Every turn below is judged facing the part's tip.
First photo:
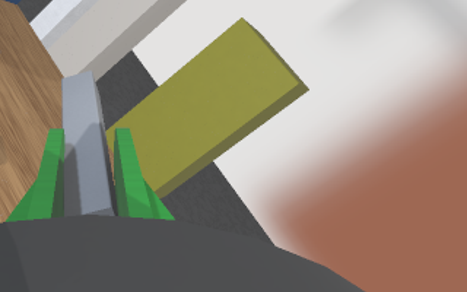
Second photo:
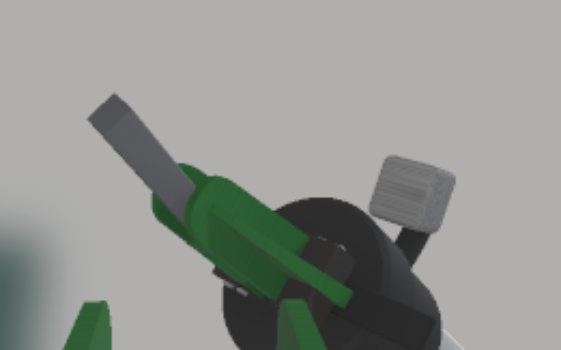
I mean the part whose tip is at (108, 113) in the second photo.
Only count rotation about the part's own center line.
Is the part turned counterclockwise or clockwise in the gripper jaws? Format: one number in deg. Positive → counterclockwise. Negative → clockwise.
-15
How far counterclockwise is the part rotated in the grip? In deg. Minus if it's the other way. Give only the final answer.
-15
